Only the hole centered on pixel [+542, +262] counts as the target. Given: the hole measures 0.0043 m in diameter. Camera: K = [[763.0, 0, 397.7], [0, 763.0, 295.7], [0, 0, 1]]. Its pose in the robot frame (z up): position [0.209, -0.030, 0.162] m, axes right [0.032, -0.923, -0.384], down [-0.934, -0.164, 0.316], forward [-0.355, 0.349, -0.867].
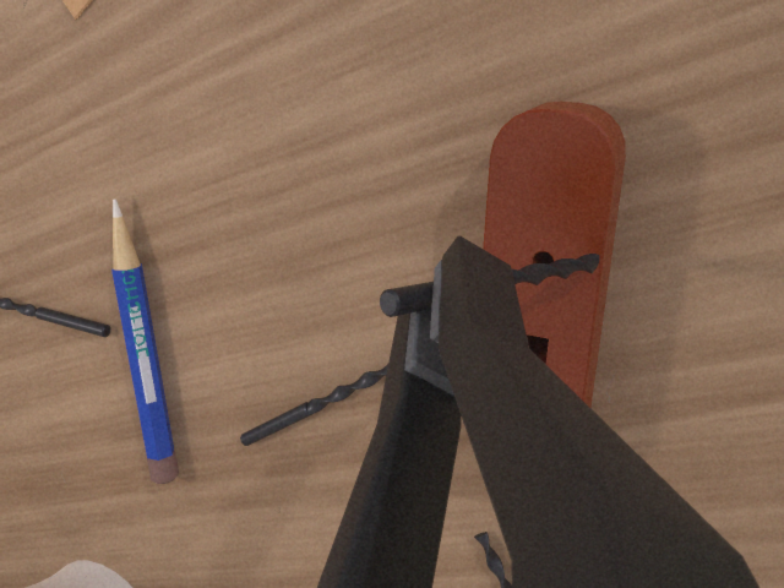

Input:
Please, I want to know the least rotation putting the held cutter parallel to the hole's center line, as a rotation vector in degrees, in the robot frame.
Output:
[20, -7, 0]
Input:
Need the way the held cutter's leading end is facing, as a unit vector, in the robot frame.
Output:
[-0.12, -0.34, -0.93]
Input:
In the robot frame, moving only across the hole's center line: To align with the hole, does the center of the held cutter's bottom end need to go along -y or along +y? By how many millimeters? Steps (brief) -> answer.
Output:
Move right ≈ -10.3 mm, along [0.03, -1.00, 0.00]
Move down in the image ≈ 1.6 mm, along [-1.00, -0.03, 0.00]
y: -10.3 × -1.0 + 1.6 × -0.03 = 10.3 mm
Answer: 10.3 mm +y
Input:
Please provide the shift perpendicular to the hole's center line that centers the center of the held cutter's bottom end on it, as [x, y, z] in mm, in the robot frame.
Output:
[-2.0, 10.2, 0.0]
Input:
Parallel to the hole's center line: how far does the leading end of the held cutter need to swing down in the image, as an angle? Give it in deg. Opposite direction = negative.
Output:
-8
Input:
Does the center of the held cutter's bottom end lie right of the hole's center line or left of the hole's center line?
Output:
right
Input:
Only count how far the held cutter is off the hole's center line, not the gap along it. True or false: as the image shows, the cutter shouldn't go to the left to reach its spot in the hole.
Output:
False
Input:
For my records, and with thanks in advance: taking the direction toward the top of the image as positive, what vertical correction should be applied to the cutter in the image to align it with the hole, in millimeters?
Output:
-1.6 mm
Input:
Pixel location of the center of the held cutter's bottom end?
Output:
(594, 263)
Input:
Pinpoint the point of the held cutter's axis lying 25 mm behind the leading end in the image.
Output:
(523, 277)
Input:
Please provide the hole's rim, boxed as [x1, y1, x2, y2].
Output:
[532, 251, 553, 272]
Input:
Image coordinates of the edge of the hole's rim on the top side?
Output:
(543, 252)
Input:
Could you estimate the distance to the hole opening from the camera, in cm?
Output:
15.6 cm
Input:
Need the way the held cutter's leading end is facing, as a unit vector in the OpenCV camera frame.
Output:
[0.67, -0.13, 0.73]
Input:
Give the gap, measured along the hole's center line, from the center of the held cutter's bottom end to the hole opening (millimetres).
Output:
1.8
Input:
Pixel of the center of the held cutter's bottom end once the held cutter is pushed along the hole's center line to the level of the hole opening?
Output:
(595, 260)
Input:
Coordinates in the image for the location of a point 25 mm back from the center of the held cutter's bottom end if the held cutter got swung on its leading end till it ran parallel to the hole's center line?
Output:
(569, 305)
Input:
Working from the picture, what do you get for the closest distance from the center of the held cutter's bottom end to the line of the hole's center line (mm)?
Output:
10.4
